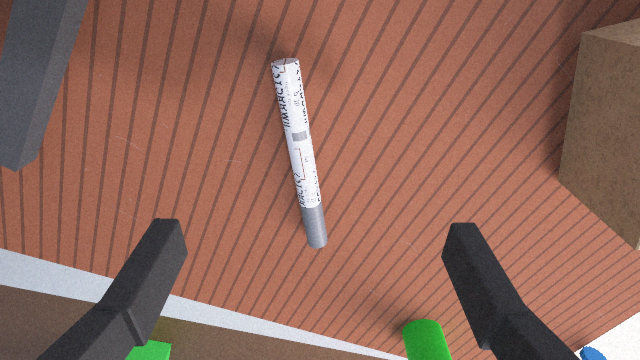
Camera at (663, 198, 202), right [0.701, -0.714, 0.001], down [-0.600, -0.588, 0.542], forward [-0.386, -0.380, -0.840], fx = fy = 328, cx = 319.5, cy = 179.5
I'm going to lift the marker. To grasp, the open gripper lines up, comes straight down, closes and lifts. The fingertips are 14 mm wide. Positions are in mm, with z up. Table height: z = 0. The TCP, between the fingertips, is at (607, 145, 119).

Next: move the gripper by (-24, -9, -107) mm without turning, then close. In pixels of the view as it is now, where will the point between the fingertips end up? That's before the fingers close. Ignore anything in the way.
(301, 151)

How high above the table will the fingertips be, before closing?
12 mm

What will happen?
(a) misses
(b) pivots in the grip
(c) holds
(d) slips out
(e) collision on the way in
d

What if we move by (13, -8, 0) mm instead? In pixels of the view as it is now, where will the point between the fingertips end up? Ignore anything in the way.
(359, 229)

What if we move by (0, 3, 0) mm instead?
(309, 234)

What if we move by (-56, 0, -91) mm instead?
(256, 186)

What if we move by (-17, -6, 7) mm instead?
(293, 287)
